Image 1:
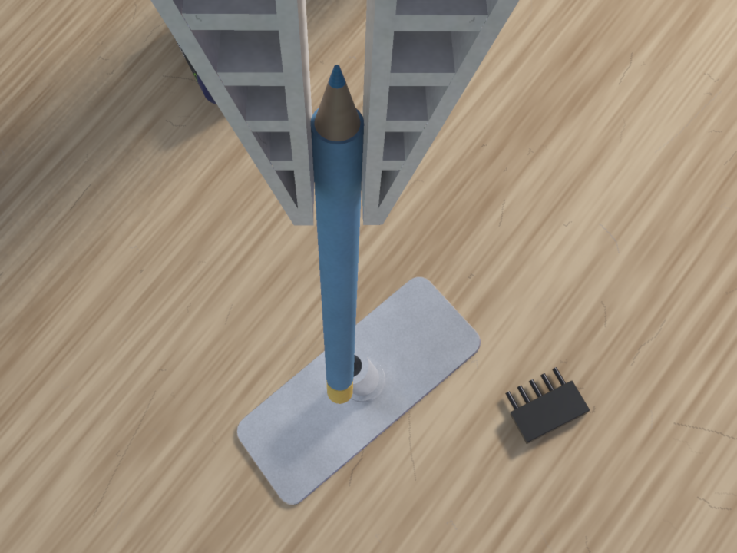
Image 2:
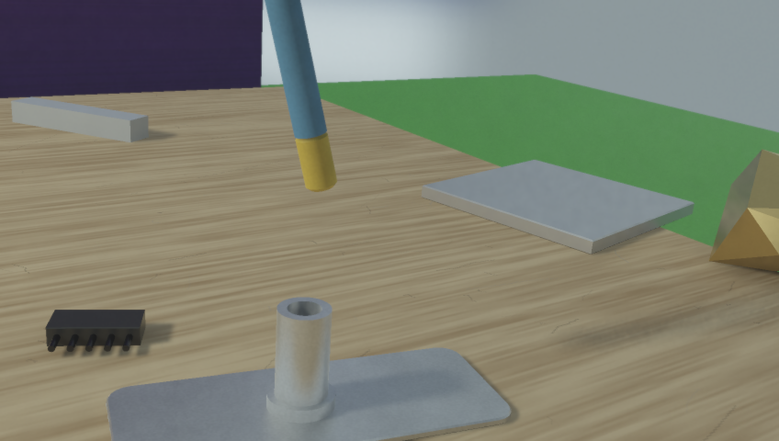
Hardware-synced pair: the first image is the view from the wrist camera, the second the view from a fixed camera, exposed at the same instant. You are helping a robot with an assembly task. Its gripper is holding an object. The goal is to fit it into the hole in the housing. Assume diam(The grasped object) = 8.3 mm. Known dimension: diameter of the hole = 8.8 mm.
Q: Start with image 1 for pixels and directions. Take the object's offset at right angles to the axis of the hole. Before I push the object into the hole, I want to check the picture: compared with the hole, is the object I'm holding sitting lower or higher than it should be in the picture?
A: lower

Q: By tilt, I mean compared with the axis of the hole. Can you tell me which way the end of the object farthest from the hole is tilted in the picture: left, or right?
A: Right

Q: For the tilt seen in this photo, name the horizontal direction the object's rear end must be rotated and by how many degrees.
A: Left, 12°

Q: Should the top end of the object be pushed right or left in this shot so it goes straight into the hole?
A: Left.

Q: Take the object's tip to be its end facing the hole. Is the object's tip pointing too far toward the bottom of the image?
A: Yes

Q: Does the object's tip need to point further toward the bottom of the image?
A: No

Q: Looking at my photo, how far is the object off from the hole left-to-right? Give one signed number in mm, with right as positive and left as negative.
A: +2 mm

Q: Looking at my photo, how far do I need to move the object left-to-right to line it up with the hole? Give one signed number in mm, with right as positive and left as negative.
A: -2 mm
